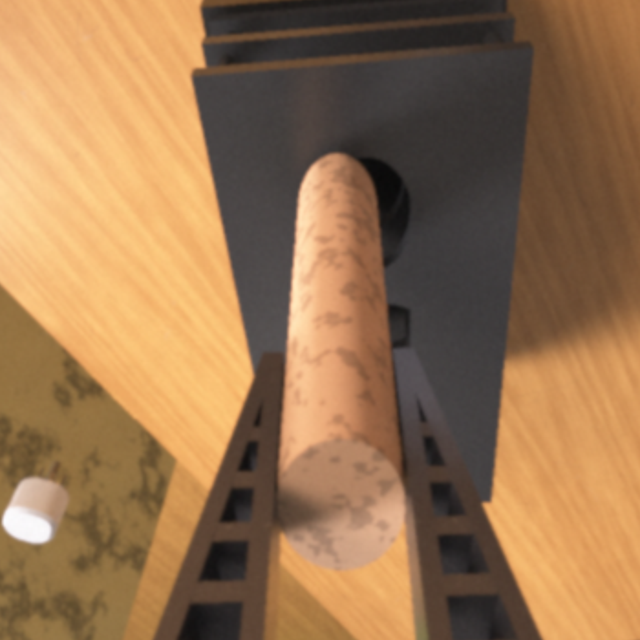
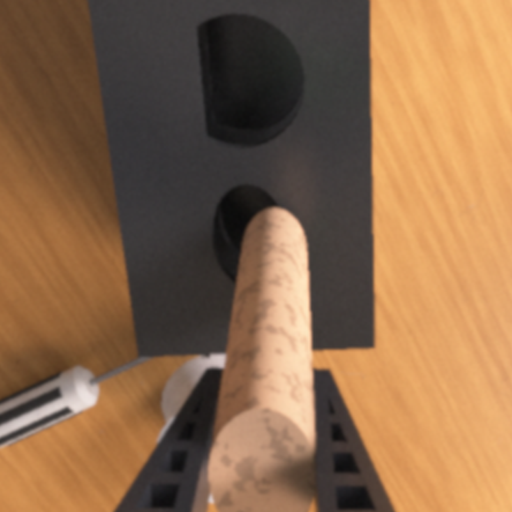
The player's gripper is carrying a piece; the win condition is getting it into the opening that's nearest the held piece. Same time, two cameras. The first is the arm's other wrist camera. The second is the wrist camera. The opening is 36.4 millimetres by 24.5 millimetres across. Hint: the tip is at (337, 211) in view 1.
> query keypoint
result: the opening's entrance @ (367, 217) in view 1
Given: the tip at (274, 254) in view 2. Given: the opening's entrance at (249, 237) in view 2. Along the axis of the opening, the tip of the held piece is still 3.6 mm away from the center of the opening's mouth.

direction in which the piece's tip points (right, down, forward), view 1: [-0.01, -0.62, 0.78]
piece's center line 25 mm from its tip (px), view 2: (272, 291)
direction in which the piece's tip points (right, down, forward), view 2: [-0.01, -0.38, 0.93]
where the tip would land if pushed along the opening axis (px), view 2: (274, 250)
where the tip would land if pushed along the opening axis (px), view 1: (337, 204)
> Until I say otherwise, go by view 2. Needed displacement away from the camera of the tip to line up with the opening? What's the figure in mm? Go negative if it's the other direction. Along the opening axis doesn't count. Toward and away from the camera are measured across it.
-3.2
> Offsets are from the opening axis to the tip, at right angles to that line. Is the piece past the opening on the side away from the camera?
Yes
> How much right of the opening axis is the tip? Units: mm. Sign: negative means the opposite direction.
8.8
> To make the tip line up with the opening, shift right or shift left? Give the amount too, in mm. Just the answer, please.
8.8 mm left
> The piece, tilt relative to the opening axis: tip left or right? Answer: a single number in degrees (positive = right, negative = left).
-1
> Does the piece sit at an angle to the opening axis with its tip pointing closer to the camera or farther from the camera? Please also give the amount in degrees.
2° closer
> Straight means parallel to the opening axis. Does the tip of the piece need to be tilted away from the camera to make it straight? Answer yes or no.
yes
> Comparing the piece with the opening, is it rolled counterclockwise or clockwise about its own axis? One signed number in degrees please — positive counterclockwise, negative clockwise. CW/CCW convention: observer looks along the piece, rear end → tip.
-3
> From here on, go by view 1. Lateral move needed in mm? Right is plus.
8.0 mm
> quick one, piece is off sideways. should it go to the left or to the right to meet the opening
to the right
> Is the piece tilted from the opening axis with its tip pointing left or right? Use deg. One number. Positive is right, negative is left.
1
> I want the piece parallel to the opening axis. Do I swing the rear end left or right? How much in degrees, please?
1° right
